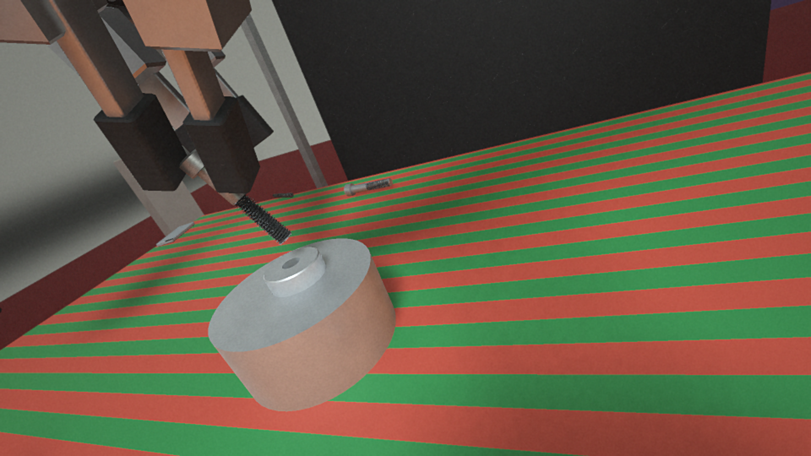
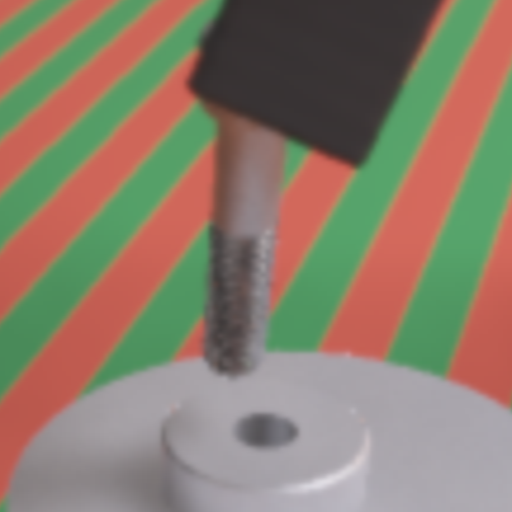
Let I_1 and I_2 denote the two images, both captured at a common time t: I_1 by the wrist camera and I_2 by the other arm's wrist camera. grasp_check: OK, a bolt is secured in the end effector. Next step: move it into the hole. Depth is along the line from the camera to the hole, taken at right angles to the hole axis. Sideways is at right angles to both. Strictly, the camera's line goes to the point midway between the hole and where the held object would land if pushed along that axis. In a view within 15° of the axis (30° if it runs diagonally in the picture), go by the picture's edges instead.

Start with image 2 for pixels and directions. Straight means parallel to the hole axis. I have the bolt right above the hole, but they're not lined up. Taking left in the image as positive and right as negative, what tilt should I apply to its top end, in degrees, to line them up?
2°
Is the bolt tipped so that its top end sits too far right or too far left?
right
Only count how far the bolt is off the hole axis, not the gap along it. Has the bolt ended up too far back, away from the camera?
Yes
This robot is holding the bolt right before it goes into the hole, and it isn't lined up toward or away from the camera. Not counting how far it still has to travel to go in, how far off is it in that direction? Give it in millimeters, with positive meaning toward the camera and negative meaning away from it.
-1 mm
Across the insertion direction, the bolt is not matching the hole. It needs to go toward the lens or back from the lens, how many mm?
Toward the lens, 1 mm.
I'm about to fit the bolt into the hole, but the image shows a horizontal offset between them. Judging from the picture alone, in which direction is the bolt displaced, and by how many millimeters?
Left, 3 mm.
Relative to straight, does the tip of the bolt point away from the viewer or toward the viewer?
away
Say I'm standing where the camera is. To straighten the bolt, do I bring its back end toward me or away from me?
Away
